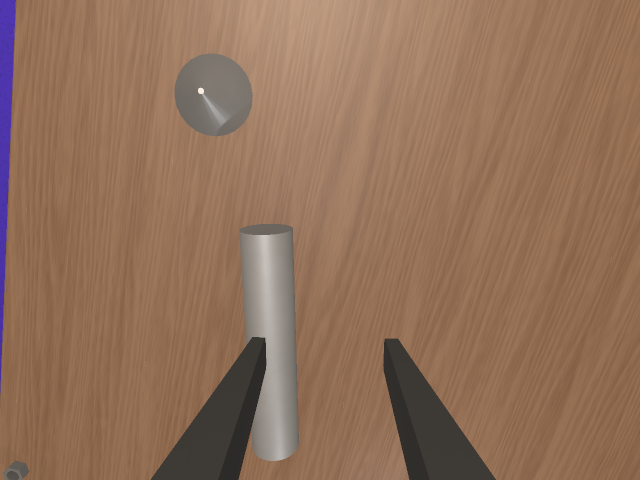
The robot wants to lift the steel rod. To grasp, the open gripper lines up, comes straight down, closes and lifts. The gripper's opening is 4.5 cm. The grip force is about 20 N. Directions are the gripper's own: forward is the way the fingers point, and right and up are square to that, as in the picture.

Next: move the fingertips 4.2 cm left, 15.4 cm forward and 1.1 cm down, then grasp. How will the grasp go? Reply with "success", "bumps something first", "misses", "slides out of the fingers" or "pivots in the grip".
pivots in the grip

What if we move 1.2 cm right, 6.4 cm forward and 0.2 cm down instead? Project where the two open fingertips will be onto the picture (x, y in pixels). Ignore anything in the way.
(304, 295) and (389, 296)

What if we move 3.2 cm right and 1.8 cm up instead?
(351, 309) and (472, 310)

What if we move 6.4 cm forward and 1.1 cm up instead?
(282, 271) and (367, 271)

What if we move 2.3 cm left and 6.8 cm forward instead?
(240, 288) and (323, 288)

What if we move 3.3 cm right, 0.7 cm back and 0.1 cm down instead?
(354, 363) and (478, 364)

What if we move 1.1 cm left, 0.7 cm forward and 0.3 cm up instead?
(241, 336) and (354, 337)

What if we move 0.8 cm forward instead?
(268, 341) and (381, 342)

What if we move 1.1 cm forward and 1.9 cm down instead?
(271, 378) and (378, 379)
